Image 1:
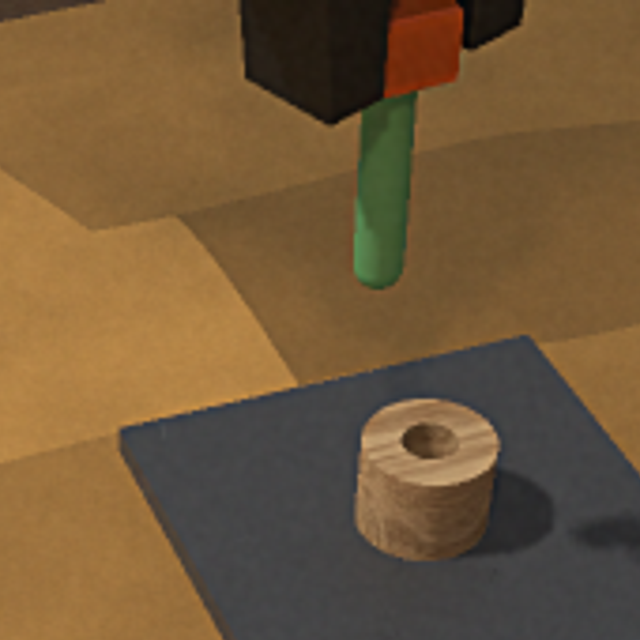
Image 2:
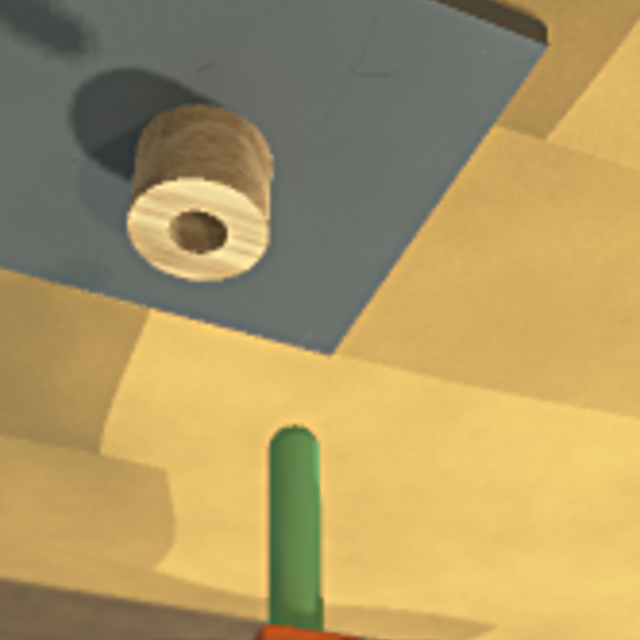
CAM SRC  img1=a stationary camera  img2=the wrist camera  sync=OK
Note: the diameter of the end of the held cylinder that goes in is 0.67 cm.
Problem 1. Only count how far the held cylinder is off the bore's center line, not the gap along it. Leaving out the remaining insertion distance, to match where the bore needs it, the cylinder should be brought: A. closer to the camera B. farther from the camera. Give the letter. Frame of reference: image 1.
B

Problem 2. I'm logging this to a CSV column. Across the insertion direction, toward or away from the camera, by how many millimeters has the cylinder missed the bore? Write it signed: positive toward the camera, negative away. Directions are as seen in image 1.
11.1
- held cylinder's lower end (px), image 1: (377, 284)
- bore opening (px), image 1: (430, 441)
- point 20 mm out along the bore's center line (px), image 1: (444, 326)
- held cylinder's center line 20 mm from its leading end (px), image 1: (386, 147)
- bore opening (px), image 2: (198, 232)
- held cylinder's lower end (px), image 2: (294, 429)
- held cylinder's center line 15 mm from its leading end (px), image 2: (294, 531)
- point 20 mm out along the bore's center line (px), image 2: (188, 343)
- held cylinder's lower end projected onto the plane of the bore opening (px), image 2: (300, 235)
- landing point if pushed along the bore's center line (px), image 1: (358, 483)
